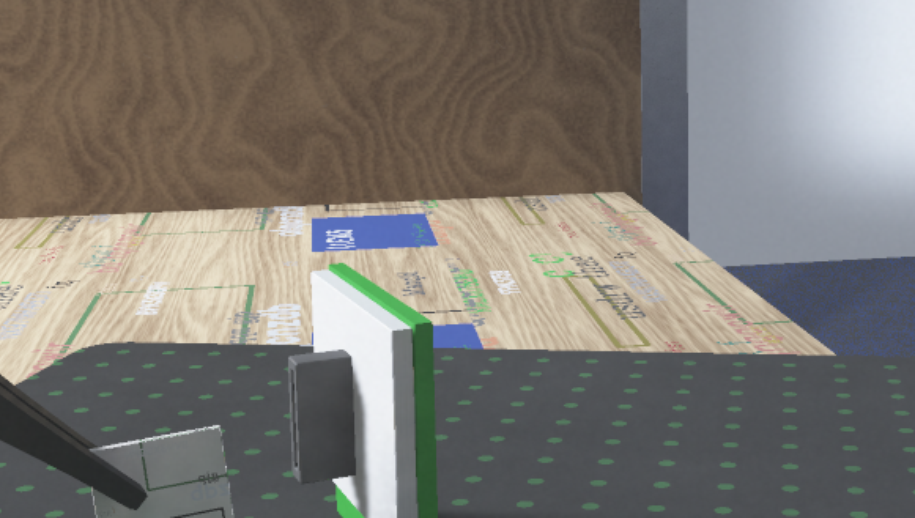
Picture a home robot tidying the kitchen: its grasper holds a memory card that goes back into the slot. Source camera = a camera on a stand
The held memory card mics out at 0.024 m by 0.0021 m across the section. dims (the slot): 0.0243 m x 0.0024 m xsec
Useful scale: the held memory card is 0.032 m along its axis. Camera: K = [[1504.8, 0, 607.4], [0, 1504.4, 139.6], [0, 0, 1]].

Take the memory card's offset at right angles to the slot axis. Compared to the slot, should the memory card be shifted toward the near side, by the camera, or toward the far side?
Toward the near side, 19 mm.

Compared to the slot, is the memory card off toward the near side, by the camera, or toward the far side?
Toward the far side, 19 mm.

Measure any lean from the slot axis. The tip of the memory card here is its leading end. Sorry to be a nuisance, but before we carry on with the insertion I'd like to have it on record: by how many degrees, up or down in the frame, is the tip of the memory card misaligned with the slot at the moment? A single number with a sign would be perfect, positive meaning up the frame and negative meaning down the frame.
+2°

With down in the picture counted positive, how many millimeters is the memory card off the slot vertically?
10 mm

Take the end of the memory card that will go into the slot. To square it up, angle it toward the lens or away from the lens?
Away from the lens
